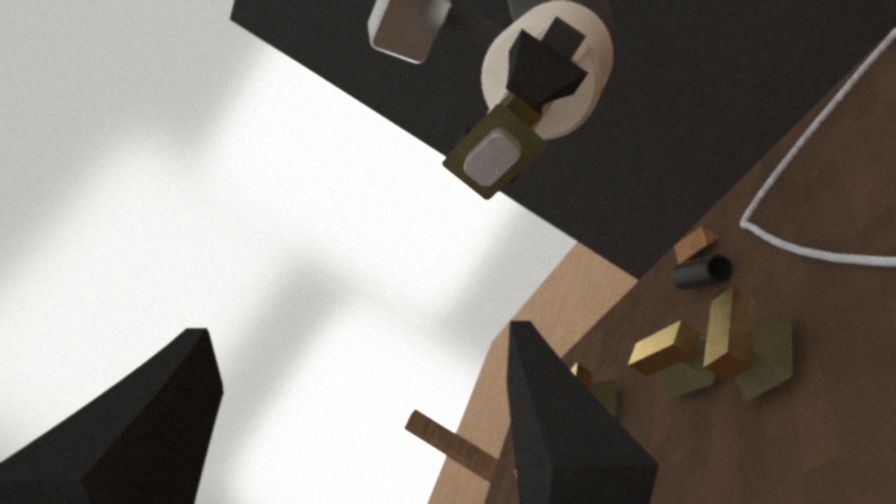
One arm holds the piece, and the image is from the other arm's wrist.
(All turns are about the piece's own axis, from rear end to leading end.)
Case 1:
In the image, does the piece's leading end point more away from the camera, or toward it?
toward
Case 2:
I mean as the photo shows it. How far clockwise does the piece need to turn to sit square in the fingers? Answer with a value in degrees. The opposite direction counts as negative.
-12
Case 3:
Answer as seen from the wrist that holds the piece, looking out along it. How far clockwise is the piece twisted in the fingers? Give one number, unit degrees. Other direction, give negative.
-12
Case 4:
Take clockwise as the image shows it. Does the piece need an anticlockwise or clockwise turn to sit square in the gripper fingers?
anticlockwise
